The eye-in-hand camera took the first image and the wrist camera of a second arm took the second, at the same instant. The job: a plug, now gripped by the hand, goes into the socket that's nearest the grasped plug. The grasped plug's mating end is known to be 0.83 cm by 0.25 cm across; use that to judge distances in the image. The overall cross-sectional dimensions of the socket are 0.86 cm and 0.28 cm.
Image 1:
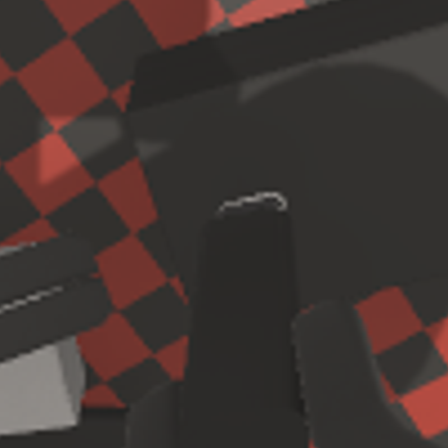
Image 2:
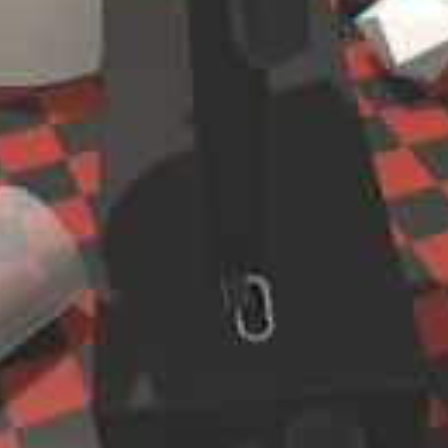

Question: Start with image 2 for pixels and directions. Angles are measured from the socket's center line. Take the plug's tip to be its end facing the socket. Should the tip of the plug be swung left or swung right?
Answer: It should be swung right.
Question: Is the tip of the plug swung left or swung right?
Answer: It's swung left.
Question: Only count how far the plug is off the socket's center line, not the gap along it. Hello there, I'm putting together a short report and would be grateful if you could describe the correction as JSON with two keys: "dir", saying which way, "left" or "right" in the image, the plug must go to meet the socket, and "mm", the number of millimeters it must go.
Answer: {"dir": "right", "mm": 2}
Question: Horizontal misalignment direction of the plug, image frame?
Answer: left
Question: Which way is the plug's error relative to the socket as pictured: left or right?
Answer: Left
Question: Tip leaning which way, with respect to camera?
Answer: Away from the camera.
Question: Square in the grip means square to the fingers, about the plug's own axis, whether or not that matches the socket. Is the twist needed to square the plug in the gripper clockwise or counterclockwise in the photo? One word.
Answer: counterclockwise
